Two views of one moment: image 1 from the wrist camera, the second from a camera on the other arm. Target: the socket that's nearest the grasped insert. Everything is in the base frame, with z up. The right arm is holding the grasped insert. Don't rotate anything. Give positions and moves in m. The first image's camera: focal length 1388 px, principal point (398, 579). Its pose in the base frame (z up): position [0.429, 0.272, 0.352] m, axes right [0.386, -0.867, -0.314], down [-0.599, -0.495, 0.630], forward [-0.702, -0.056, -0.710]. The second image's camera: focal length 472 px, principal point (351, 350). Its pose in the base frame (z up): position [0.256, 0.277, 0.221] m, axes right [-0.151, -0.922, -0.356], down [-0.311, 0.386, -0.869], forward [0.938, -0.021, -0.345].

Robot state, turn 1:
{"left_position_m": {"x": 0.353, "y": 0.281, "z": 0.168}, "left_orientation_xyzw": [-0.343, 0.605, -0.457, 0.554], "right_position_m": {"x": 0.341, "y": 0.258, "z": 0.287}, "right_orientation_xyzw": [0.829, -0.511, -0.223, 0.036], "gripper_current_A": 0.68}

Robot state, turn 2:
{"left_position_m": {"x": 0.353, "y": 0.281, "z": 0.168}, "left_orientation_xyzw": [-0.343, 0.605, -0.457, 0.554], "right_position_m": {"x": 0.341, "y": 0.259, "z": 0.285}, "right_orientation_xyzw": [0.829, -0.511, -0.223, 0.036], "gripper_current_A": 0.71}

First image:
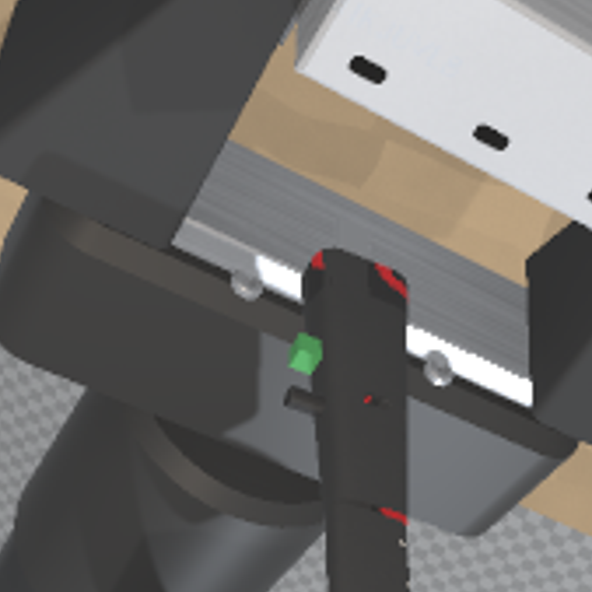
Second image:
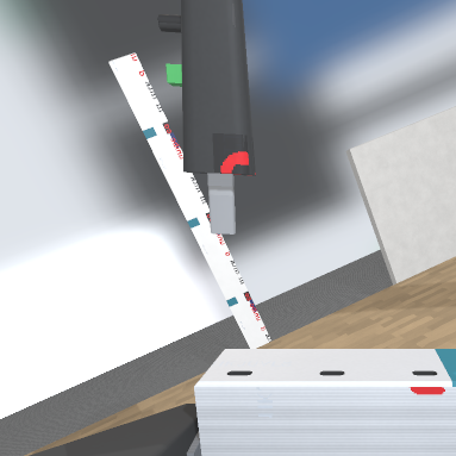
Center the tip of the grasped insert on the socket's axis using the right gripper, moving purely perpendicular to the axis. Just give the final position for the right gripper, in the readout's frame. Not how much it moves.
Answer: {"x": 0.345, "y": 0.259, "z": 0.285}
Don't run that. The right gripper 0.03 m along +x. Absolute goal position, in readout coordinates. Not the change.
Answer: {"x": 0.371, "y": 0.259, "z": 0.285}
